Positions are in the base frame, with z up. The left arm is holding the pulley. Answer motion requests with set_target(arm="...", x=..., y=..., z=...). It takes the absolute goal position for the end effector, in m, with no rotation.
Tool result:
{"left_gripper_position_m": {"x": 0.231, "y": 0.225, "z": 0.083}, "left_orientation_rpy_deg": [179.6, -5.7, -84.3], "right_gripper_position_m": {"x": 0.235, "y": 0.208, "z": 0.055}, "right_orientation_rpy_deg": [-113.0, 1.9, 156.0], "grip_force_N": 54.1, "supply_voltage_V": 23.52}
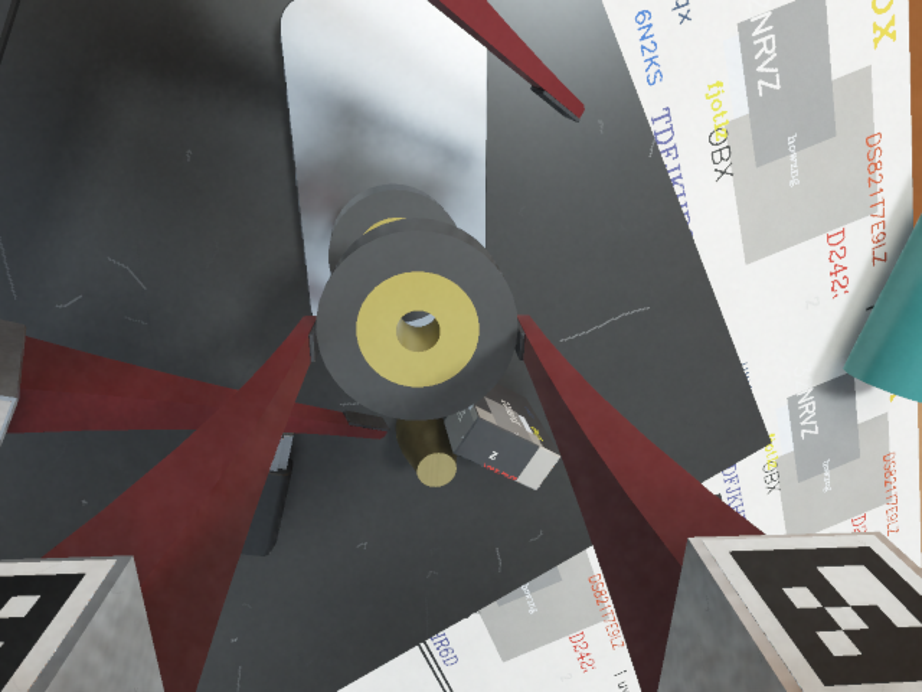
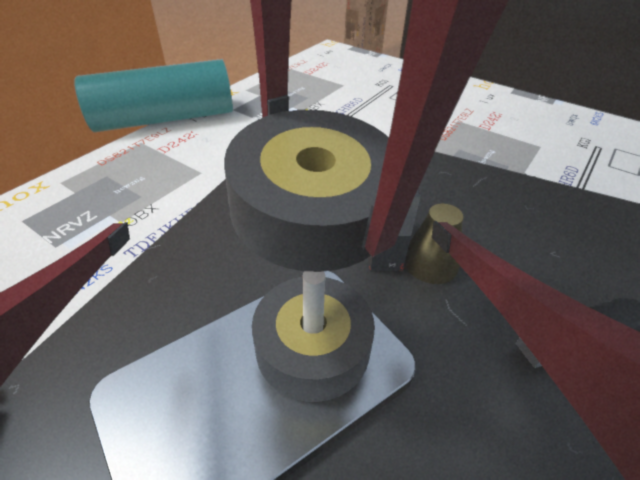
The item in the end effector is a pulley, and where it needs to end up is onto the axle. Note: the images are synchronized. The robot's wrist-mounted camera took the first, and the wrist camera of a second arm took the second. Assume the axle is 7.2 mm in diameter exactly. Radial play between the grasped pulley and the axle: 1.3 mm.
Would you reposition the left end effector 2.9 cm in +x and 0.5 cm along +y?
set_target(arm="left", x=0.260, y=0.230, z=0.083)

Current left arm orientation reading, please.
[179.6, -5.7, -84.3]
